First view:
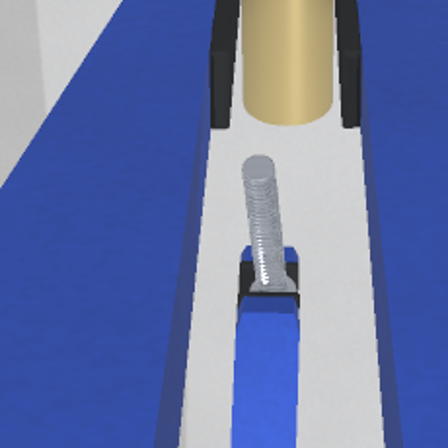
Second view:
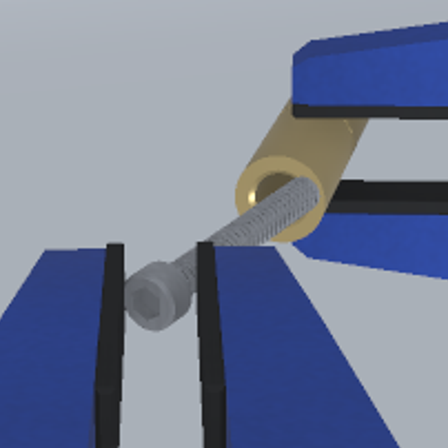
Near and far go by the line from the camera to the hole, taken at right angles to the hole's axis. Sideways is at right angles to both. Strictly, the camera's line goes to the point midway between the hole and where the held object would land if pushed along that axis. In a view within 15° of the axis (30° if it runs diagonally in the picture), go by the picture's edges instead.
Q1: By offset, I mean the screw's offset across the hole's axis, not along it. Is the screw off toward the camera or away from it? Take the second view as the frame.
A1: toward
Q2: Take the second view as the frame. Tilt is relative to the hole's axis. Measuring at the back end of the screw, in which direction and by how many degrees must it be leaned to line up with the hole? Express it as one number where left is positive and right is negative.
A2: -16°
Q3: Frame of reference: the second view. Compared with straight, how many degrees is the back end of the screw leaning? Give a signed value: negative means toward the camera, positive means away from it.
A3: +11°
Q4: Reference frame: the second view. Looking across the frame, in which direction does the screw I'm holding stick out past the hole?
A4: To the right.
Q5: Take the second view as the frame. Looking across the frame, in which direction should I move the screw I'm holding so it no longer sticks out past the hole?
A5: To the left.
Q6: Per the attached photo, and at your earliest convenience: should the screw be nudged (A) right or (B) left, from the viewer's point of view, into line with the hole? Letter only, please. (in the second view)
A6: B
